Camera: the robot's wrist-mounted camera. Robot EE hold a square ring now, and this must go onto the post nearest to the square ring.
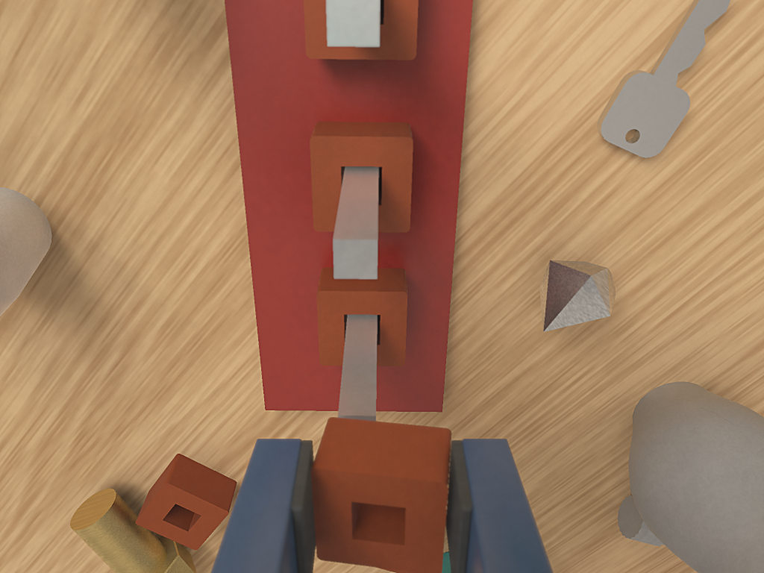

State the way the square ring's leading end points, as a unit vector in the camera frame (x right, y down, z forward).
[0.14, -0.47, 0.87]
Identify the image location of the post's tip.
[357, 430]
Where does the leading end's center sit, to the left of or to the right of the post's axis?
right
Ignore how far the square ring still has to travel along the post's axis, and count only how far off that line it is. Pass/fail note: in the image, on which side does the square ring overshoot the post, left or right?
Right
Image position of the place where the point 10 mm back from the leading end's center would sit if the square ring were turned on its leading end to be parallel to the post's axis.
[389, 504]
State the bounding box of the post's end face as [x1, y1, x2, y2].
[337, 415, 375, 444]
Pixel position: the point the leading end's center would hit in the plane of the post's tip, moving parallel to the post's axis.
[388, 430]
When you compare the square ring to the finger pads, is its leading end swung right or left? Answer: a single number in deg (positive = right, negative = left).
+8
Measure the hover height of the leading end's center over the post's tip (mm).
11.7 mm
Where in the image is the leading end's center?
[388, 467]
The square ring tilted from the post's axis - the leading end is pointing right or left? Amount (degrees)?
right, 8 deg
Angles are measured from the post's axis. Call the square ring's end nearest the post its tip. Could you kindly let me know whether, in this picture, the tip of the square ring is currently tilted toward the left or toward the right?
The tip is tilted toward the right.
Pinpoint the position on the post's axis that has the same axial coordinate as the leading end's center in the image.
[355, 467]
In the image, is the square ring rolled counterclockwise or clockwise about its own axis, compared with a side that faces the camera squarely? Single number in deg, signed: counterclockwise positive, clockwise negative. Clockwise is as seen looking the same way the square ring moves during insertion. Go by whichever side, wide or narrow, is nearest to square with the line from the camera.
+7
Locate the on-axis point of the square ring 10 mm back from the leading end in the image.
[382, 504]
